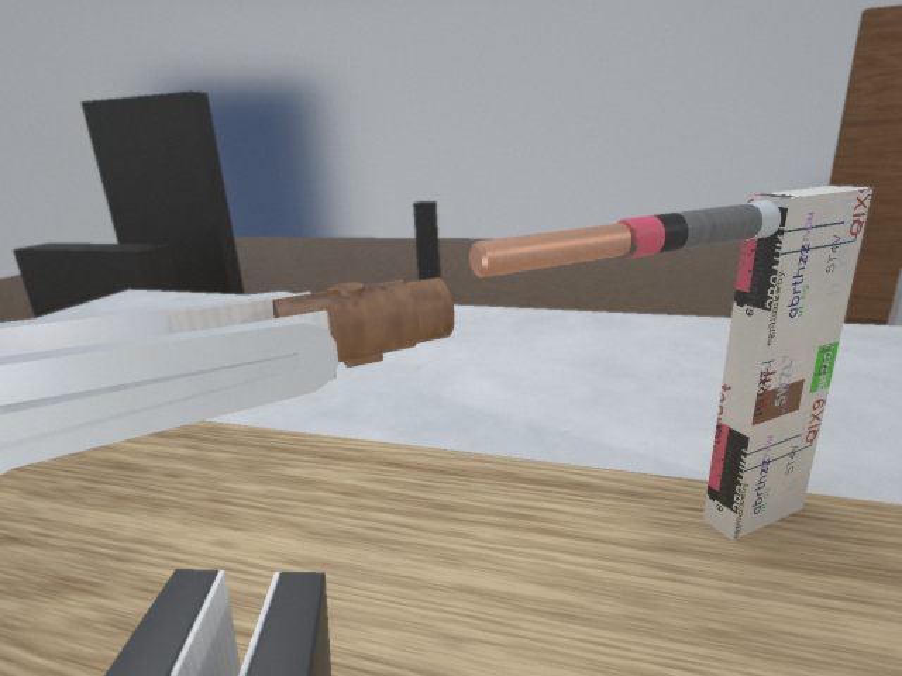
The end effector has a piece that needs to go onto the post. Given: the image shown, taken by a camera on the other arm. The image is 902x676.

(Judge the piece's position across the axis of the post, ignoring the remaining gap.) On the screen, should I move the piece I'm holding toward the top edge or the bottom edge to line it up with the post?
top
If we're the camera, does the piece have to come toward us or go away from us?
toward us
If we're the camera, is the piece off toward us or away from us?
away from us
